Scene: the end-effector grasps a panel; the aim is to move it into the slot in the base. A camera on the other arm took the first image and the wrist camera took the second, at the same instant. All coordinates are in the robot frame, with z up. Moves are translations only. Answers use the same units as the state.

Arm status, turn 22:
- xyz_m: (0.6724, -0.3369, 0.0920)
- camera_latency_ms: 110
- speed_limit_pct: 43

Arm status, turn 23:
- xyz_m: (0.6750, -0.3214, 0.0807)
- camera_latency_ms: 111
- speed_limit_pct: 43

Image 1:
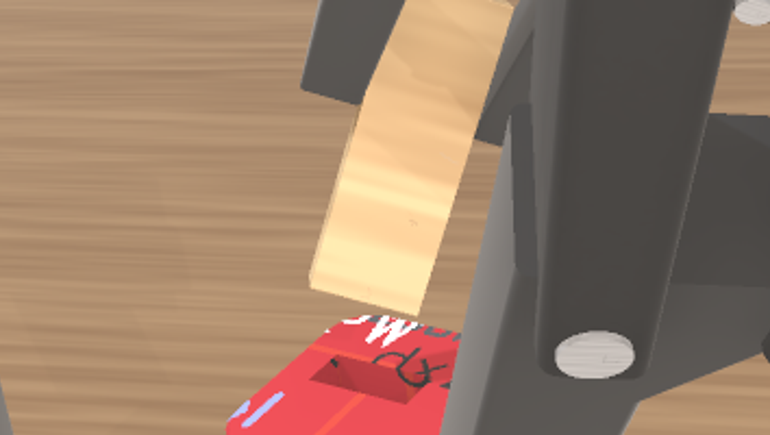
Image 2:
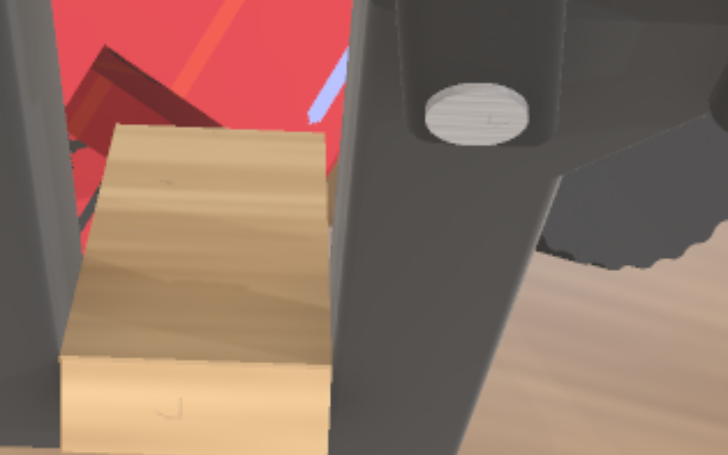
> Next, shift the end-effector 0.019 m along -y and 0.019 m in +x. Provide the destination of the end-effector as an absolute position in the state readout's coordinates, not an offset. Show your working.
Now at (0.6750, -0.3214, 0.0807)
Move by (0.0190, -0.0190, 0.0000)
x: 0.6750 + 0.0190 = 0.6940
y: -0.3214 - 0.0190 = -0.3404
z: 0.0807 + 0.0000 = 0.0807
So: (0.6940, -0.3404, 0.0807)
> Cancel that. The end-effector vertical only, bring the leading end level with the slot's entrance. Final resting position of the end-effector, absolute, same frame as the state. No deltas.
(0.6750, -0.3214, 0.0674)
